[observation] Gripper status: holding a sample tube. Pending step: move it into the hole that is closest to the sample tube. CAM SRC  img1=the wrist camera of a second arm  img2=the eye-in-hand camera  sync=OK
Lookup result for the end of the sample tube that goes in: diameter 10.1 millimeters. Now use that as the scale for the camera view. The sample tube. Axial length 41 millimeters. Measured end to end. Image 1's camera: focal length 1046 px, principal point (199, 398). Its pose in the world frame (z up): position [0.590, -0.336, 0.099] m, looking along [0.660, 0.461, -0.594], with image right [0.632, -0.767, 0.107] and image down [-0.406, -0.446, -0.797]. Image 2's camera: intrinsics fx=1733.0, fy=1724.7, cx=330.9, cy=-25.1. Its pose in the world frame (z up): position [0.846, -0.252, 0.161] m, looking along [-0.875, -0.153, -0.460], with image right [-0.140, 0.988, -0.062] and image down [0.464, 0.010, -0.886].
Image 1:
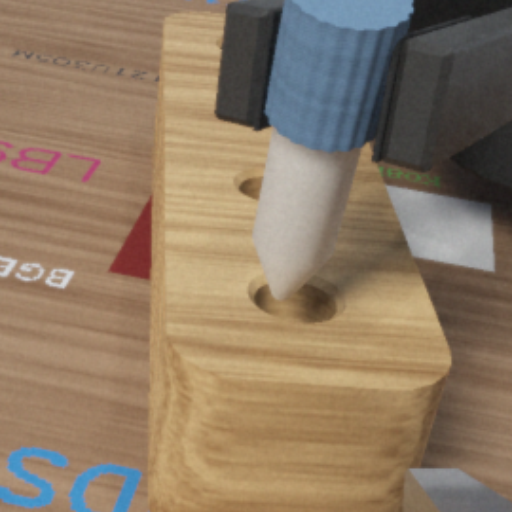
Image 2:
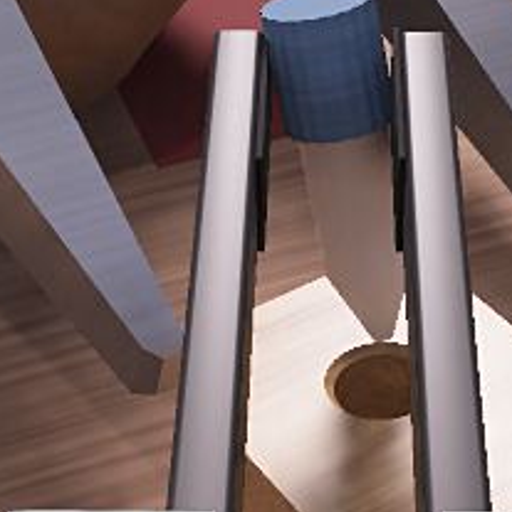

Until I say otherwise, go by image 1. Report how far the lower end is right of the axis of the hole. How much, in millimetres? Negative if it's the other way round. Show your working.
Lower end at (281, 293), hole at (296, 295)
Gap along the axis ≈ 2.4 mm
Pushed straight in, it lands at (278, 309)
Its miss has a component of 15.6 px left
Scale that way ≈ 7.64 px/mm
Offset = 15.6 / 7.64 = 2.0 mm
Answer: -2.0

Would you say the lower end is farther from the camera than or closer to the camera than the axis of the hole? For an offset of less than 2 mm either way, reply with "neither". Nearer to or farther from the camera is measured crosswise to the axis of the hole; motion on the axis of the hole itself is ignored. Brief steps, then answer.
Image 1: lower end at (281, 293), hole at (296, 295)
Image 2: lower end at (382, 336), hole at (382, 379)
Let g be the gap along the axis, d the offset away from image 1's camera, and s the offset to the right in image 1
s ≈ -2.0 mm
In image 1 it looks -0.1 mm out along the axis: 0.87 g + 0.5 d = -0.1
In image 2 it looks 4.8 mm out along the axis: 0.76 g - 0.61 d - 0.24 s = 4.8
Solving: g = 2.3 mm, d = -4.2 mm
Answer: Closer

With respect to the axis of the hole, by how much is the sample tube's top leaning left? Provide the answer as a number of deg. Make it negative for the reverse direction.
-2

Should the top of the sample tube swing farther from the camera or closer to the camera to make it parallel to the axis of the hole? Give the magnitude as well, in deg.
Farther, 13°

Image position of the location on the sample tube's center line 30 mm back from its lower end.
(327, 92)

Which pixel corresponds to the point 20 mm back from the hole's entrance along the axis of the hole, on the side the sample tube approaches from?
(323, 154)

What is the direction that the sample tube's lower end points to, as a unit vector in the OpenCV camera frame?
[-0.11, 0.64, 0.76]

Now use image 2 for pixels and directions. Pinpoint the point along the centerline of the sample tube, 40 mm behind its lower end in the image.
(318, 11)

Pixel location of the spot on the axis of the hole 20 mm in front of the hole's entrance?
(373, 236)

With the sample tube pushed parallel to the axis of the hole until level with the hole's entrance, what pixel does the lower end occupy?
(383, 352)
